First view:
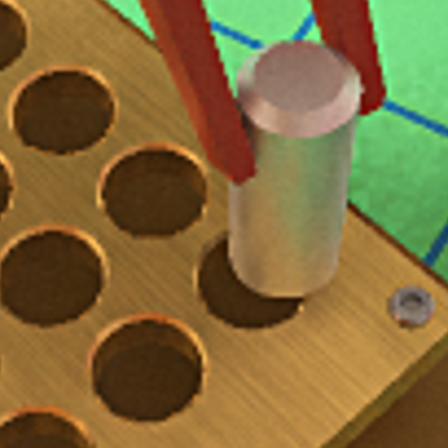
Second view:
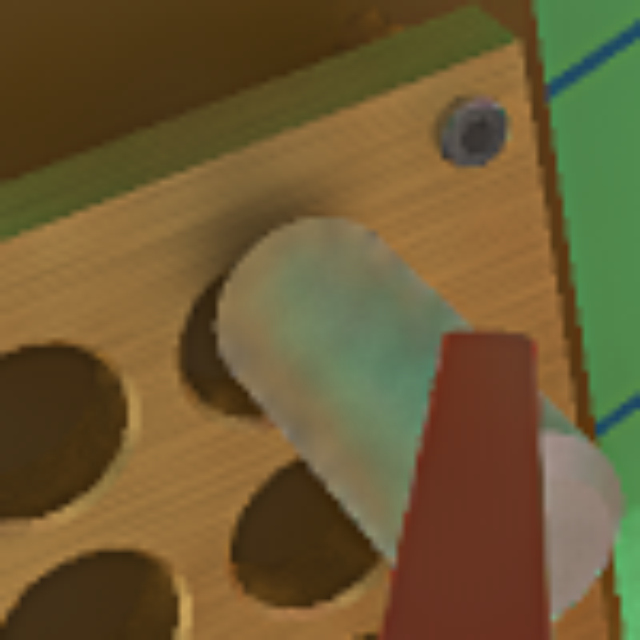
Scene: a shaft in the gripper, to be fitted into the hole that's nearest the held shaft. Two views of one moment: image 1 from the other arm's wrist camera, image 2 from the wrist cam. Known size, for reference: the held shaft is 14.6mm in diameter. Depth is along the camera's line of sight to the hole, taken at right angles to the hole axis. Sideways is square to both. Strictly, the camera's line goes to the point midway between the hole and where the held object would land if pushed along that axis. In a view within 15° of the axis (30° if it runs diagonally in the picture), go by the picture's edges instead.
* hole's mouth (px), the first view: [252, 276]
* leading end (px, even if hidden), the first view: [283, 259]
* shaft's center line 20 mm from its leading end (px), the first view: [290, 170]
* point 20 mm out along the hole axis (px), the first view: [253, 195]
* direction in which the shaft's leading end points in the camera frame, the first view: [0.06, 0.56, 0.83]
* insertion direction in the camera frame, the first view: [0.10, 0.51, 0.85]
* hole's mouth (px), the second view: [277, 337]
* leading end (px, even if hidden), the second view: [298, 296]
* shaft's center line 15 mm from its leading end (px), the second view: [382, 386]
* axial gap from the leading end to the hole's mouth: 1.7 mm
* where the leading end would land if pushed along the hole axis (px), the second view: [288, 285]
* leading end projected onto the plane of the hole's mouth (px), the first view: [283, 266]
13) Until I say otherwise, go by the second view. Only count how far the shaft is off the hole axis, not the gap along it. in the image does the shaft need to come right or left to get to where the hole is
left
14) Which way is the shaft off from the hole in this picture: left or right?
right
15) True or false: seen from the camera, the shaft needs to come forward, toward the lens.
False
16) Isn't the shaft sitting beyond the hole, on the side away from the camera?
No
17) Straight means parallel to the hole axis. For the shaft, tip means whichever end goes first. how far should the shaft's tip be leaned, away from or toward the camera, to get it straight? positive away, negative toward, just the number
-3°
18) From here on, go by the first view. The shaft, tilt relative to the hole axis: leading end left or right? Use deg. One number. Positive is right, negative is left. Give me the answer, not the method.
-2
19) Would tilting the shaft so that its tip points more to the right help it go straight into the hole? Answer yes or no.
yes
